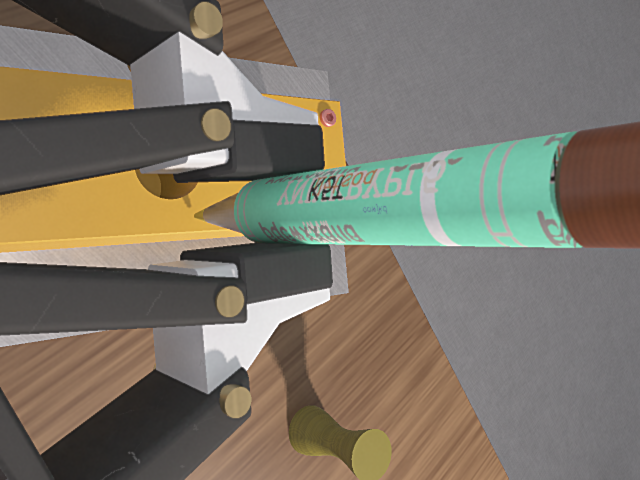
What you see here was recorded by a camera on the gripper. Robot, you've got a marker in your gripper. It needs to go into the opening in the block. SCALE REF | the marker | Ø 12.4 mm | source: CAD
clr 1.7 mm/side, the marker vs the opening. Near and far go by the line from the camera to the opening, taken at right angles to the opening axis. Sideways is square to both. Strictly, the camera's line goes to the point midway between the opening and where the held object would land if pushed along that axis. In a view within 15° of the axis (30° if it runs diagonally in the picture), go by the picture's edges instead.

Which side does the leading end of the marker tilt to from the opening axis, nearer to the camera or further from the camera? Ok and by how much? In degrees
3° nearer
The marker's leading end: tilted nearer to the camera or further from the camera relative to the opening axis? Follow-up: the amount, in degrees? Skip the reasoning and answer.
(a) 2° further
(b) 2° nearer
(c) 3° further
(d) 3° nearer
d
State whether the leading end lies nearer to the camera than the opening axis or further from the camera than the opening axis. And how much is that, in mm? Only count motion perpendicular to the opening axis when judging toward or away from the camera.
0.4 mm further
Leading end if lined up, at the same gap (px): (170, 164)
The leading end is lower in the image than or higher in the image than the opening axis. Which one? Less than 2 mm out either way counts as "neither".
Lower
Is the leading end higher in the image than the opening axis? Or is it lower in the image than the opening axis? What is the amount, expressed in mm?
13.1 mm lower
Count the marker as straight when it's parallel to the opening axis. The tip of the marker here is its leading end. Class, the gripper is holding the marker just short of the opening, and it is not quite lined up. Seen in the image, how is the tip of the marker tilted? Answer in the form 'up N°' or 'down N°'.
up 6°
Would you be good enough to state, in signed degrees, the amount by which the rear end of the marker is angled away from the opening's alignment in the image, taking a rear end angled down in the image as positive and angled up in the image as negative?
+6°
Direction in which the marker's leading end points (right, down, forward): [-0.64, 0.01, 0.77]
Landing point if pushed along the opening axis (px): (193, 216)
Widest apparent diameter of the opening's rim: 70 px
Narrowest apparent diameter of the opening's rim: 63 px
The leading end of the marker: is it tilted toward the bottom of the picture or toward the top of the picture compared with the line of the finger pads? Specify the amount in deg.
0°
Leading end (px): (196, 215)
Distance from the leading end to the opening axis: 13.1 mm
